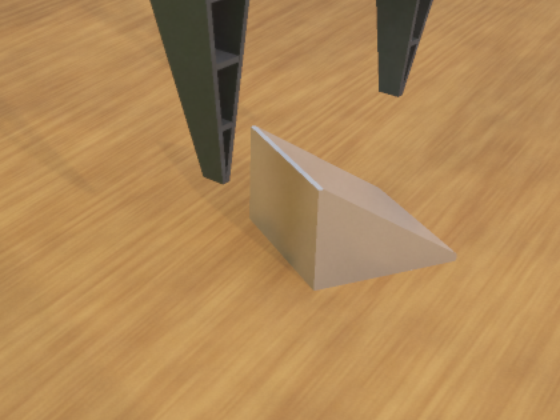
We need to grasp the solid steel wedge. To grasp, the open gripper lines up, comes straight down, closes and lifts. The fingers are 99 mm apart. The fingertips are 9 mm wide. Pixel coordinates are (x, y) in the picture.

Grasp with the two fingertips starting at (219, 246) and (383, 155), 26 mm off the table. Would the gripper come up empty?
Yes
